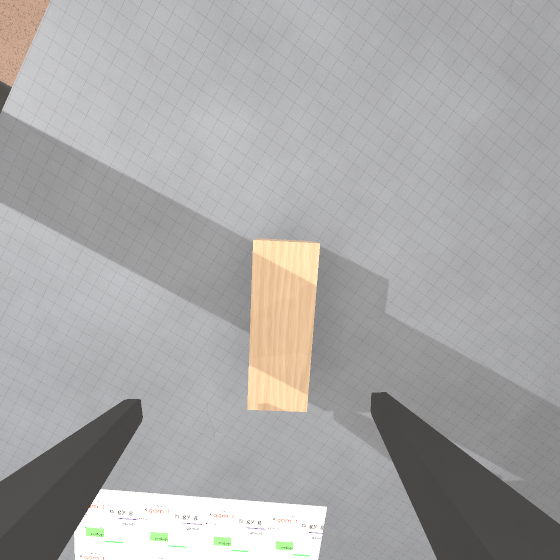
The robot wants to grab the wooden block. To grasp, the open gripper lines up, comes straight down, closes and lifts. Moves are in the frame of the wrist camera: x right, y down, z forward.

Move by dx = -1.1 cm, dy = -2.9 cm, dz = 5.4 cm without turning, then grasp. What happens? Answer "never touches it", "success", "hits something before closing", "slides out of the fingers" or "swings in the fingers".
success
